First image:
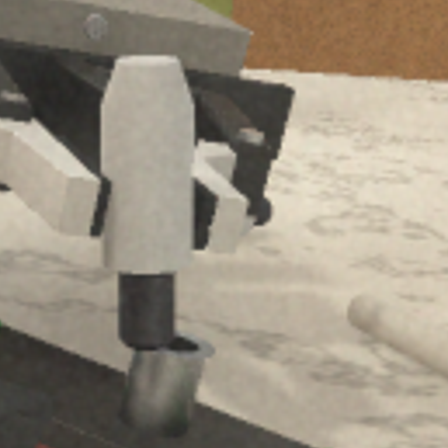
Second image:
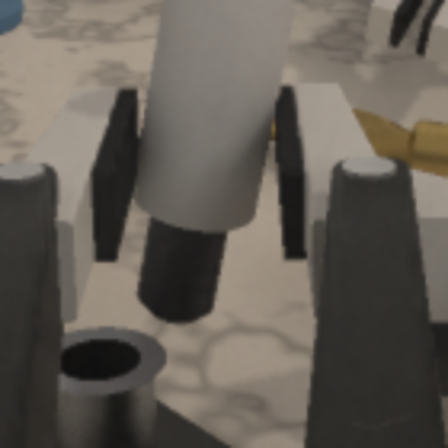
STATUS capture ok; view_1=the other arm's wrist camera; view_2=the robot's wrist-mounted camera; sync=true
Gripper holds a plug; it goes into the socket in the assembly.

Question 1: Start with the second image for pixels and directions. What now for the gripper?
Tilt the plug's back end 11° left and 5° away from the camera, pivoting on its tip. Shift the plug 8.8 mm left and 7.4 mm toward the camera. Then push it straight in.

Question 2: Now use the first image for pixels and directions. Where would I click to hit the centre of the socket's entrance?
(172, 342)

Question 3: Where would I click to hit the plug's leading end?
(146, 345)

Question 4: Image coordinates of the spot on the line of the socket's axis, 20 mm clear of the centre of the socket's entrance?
(199, 229)

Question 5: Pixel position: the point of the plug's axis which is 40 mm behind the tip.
(147, 96)

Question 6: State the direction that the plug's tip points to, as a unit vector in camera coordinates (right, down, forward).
[0.02, 0.90, 0.44]

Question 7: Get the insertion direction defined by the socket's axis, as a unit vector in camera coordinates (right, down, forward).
[-0.20, 0.88, 0.44]

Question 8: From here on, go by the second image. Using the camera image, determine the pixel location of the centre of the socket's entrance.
(98, 359)

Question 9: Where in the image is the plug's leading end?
(173, 309)

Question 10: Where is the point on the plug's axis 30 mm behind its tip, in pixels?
(217, 70)

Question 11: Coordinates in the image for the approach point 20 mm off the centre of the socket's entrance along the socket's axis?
(90, 188)

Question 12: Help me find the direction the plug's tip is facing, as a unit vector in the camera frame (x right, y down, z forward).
[-0.16, 0.96, 0.24]

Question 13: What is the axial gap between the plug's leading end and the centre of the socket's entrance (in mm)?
1.9 mm

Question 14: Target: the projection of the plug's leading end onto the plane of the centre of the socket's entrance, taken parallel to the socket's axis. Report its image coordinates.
(174, 324)

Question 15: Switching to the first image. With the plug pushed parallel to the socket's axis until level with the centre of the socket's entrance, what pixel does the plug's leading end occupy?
(144, 356)
